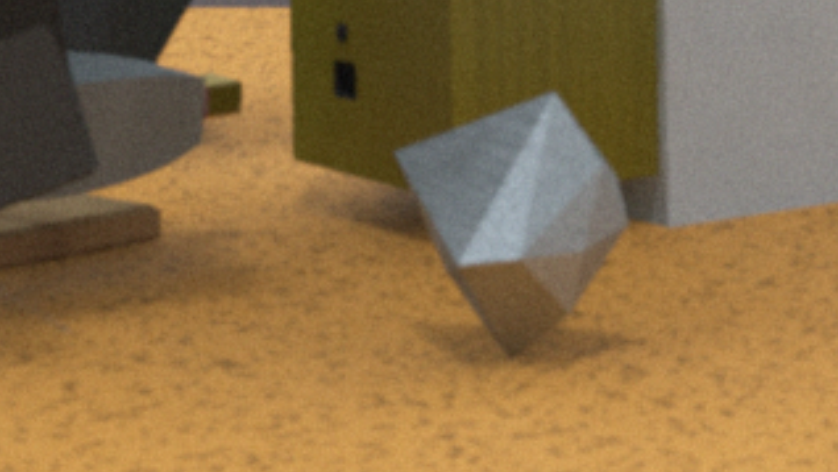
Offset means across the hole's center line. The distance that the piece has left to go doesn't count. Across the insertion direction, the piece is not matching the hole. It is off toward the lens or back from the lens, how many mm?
Toward the lens, 1.1 mm.
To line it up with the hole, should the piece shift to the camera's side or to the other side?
the other side
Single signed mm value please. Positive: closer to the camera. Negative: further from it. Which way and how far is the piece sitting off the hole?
1.1
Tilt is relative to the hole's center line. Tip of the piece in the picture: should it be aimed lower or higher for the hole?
lower
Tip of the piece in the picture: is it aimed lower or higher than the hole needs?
higher
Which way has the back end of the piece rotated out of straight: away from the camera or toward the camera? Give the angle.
Toward the camera, 16.0°
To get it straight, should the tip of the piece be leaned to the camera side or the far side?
Lean it 16.0° to the camera side.
